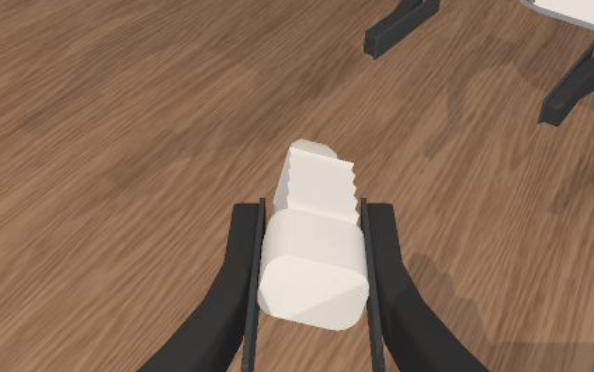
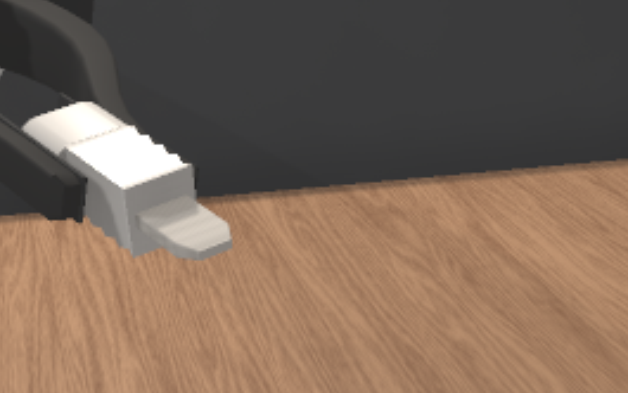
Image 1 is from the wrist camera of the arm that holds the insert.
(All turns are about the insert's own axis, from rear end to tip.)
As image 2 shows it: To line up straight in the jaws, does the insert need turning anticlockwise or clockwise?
Clockwise

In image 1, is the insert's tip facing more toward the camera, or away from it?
Away

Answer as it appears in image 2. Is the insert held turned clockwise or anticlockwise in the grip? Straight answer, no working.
Anticlockwise
